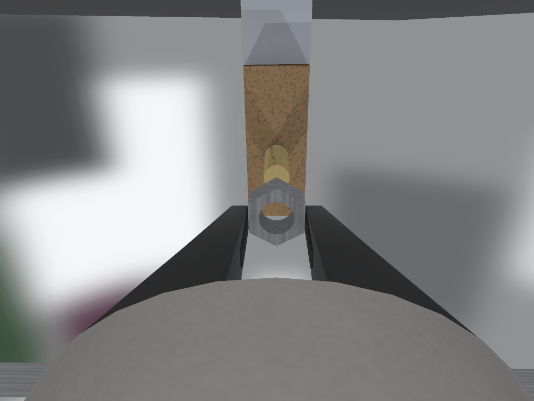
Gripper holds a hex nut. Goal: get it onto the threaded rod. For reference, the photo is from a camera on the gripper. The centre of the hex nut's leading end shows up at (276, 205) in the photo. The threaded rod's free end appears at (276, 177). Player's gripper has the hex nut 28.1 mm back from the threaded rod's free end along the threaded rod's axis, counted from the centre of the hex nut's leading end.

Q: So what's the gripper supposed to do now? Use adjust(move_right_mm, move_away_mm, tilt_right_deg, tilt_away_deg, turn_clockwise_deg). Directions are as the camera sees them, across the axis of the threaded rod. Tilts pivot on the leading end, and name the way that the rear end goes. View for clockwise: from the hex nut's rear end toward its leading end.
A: adjust(0.0, 0.0, 0, 0, 0)
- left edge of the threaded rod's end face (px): (263, 177)
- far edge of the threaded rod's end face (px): (276, 189)
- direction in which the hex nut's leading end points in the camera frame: [0.02, -0.42, 0.91]
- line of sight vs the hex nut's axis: 26°
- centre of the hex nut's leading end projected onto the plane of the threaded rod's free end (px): (276, 177)
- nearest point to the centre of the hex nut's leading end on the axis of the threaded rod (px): (276, 205)
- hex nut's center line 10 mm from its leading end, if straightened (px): (276, 218)
